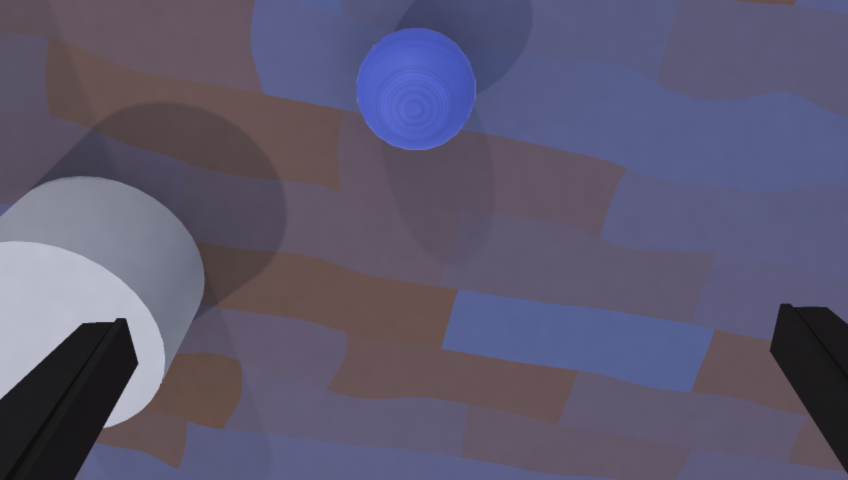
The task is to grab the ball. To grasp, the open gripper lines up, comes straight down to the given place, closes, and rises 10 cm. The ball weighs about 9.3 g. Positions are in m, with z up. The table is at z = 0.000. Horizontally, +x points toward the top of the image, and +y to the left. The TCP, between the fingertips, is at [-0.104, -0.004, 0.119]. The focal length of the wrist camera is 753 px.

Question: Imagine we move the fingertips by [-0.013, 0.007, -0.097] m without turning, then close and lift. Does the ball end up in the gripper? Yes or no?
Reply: No
